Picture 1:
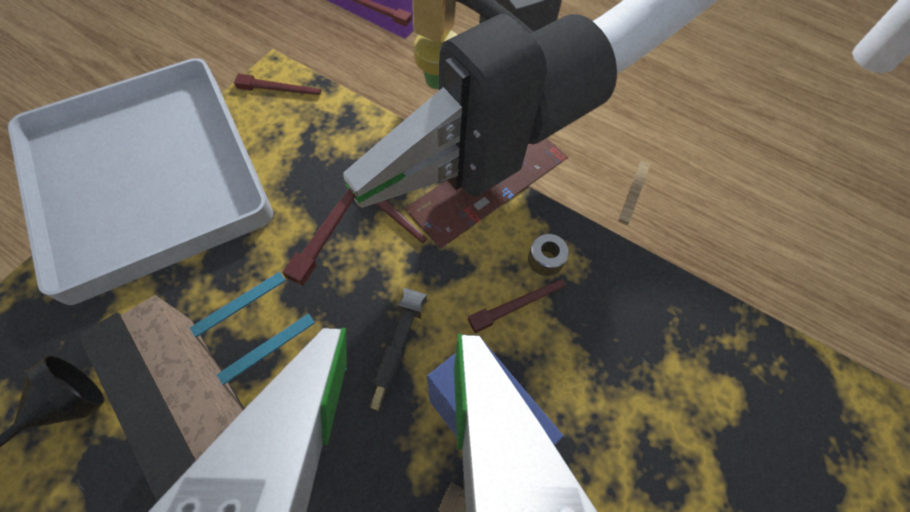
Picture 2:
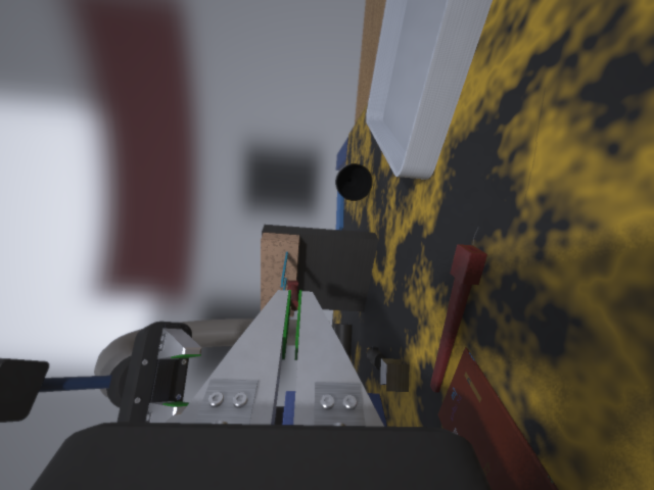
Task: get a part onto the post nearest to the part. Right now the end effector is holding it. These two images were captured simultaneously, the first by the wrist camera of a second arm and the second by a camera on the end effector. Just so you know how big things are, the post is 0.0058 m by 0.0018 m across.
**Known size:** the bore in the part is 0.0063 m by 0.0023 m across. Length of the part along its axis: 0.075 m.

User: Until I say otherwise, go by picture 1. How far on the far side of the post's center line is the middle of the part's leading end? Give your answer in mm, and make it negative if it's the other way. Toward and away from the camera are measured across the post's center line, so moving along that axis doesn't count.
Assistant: 7.2
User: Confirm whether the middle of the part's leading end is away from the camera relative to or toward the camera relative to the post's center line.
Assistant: away
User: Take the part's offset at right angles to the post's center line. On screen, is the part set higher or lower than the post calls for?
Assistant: lower
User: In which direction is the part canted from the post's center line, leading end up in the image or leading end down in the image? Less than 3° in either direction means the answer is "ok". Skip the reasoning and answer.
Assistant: down
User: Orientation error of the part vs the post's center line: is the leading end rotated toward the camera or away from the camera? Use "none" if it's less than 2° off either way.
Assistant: toward
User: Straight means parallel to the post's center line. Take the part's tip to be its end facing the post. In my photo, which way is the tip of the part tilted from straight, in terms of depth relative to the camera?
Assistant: Toward the camera
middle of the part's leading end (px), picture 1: [292, 279]
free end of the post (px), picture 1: [282, 276]
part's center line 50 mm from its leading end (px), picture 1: [340, 209]
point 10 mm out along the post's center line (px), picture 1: [299, 265]
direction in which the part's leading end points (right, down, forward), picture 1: [-0.40, 0.79, -0.45]
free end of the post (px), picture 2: [281, 284]
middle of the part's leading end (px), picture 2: [292, 287]
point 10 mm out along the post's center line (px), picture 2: [280, 291]
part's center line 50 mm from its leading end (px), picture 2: [293, 298]
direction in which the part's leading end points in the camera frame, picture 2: [-0.14, 0.02, 0.99]
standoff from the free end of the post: 3.1 mm
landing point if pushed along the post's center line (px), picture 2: [292, 285]
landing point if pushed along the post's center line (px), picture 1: [287, 282]
